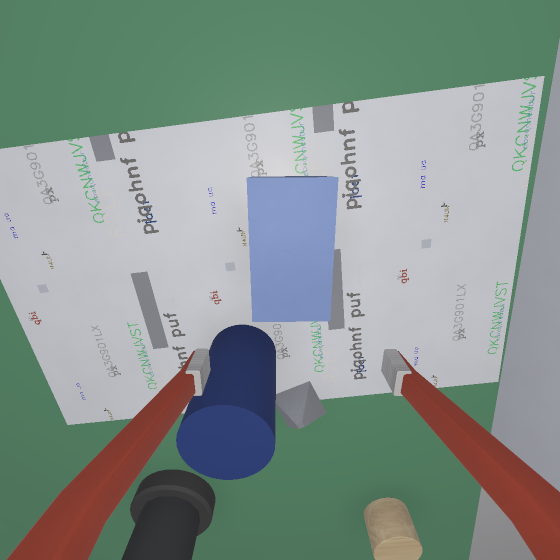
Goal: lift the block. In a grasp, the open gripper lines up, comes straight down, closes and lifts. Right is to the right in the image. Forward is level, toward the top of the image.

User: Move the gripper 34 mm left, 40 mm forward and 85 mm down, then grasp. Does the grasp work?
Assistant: No

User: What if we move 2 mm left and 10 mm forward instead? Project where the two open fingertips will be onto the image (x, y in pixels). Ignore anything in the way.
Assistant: (204, 343) and (380, 343)

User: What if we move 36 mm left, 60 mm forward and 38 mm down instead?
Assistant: (152, 233) and (310, 234)

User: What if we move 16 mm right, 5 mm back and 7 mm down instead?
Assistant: (241, 361) and (405, 361)

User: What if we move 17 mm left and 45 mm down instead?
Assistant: (198, 320) and (335, 321)

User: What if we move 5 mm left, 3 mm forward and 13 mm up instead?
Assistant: (193, 371) and (381, 371)

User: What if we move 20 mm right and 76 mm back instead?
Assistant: (252, 464) and (400, 464)

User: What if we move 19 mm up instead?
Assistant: (201, 383) and (395, 384)

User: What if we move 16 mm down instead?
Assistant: (215, 343) and (373, 344)
